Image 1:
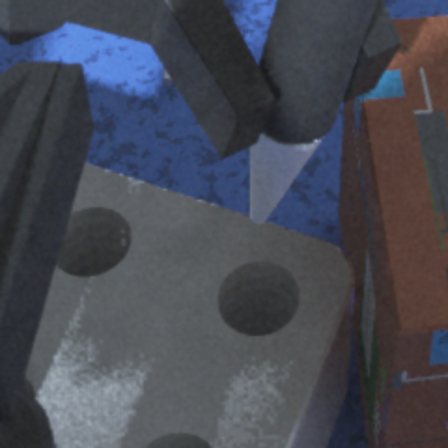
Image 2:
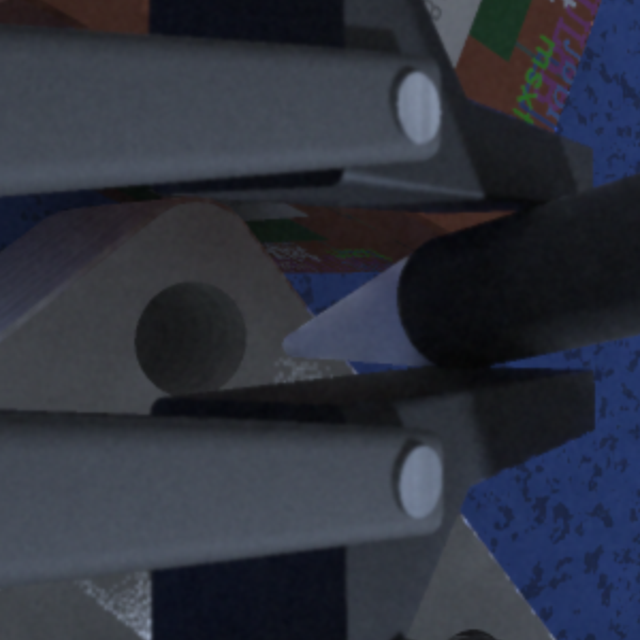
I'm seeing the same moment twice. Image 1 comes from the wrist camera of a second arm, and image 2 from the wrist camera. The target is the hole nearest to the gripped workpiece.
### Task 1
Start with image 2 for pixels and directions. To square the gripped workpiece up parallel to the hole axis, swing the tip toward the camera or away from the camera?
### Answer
Away
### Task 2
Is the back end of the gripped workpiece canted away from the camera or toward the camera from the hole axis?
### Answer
Away
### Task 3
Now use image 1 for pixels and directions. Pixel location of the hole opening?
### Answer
(258, 297)
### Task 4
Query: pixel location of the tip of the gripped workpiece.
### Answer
(258, 218)
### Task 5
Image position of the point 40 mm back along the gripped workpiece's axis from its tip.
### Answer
(315, 33)
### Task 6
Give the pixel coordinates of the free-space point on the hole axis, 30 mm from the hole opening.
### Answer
(256, 183)
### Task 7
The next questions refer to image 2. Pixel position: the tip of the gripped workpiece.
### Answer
(292, 345)
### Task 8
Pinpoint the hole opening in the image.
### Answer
(192, 339)
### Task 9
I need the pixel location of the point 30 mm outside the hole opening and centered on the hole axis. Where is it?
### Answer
(333, 349)
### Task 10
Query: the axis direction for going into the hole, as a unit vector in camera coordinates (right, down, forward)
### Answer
[-0.69, 0.01, 0.72]
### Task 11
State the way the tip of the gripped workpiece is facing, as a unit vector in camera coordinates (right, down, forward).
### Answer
[-0.74, 0.19, 0.65]
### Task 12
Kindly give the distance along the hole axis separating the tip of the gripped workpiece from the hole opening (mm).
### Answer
21.8 mm
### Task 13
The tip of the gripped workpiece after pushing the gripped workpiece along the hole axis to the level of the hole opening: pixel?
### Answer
(194, 339)
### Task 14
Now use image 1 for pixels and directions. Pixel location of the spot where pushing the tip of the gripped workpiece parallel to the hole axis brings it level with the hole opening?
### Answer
(259, 298)
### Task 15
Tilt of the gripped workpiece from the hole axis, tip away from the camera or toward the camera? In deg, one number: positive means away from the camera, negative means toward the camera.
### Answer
0
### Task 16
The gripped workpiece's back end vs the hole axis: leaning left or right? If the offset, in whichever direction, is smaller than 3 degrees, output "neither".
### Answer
Right
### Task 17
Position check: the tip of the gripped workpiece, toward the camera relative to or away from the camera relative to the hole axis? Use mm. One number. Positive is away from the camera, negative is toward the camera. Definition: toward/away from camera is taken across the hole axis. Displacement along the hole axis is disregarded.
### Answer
-0.2
